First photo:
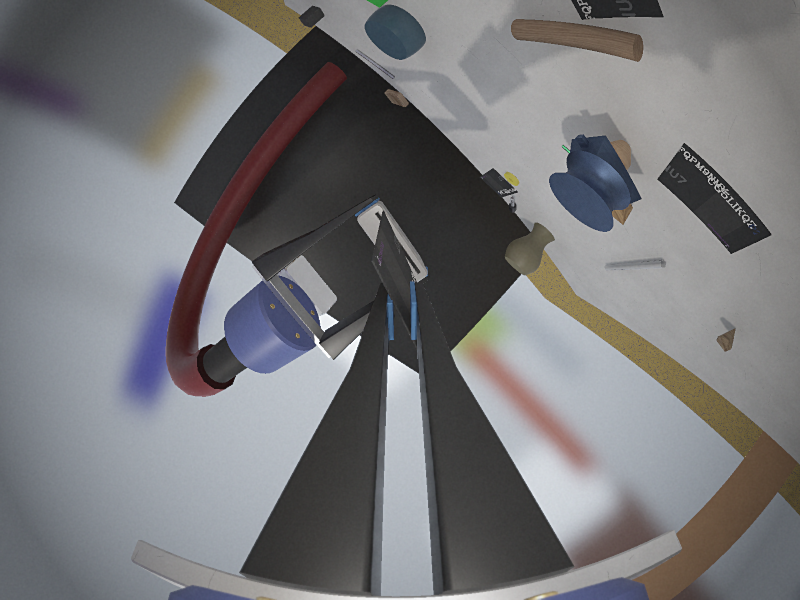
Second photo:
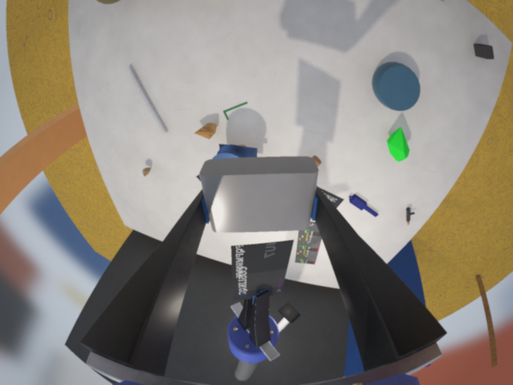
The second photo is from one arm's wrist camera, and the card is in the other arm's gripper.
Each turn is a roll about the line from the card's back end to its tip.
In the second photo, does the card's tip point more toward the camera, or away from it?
toward
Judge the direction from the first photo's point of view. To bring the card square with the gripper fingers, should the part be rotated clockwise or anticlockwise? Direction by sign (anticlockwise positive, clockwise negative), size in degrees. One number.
-22
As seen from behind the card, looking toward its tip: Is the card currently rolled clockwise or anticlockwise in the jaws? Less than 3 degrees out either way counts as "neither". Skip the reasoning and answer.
anticlockwise
